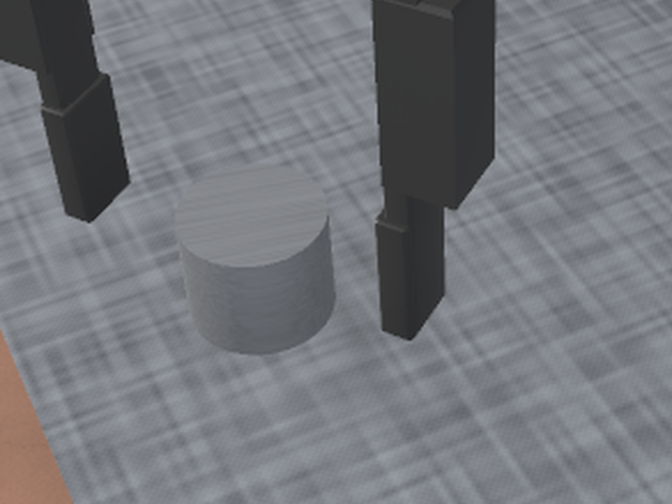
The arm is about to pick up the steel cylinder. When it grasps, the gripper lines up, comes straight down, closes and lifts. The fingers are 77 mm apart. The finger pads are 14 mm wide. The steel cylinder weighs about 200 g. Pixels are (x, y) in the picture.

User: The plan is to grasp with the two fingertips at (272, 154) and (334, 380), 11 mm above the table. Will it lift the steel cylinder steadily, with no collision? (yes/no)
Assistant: yes
